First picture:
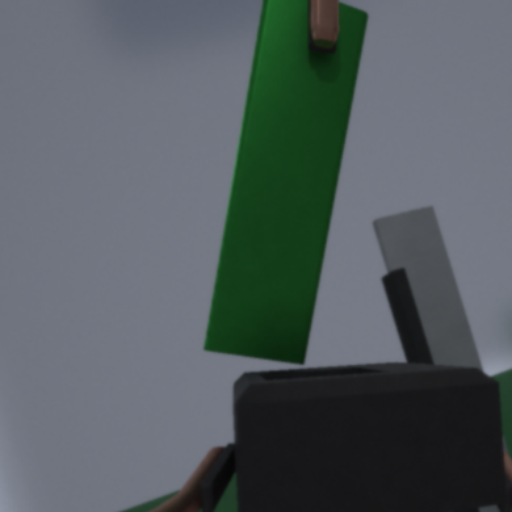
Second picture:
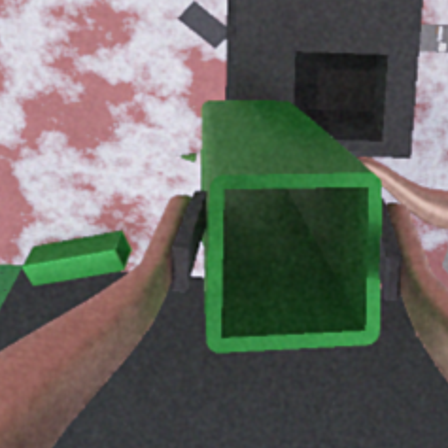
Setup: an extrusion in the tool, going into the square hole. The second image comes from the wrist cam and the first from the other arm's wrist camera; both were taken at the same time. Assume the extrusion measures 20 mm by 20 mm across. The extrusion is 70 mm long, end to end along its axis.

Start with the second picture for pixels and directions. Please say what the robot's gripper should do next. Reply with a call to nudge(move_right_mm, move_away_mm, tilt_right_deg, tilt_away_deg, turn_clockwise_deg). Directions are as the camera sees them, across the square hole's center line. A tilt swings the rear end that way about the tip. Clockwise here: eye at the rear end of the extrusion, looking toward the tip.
nudge(20.2, -10.3, -9, 12, 0)
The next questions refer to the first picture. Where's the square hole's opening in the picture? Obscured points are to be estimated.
[319, 373]
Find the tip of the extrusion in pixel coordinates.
[254, 350]
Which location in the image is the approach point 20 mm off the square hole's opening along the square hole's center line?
[313, 263]
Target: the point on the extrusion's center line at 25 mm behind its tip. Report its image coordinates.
[274, 236]
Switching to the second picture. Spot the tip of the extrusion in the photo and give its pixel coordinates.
[246, 146]
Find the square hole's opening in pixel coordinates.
[339, 97]
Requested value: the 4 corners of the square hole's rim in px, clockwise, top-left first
[295, 51], [388, 54], [382, 141], [292, 138]
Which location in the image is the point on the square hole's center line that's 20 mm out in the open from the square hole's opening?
[345, 130]
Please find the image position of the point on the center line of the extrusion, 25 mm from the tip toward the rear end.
[258, 172]
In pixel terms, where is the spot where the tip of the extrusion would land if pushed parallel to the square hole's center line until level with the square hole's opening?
[248, 138]
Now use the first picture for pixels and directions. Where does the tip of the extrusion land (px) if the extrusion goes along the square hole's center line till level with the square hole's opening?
[255, 372]
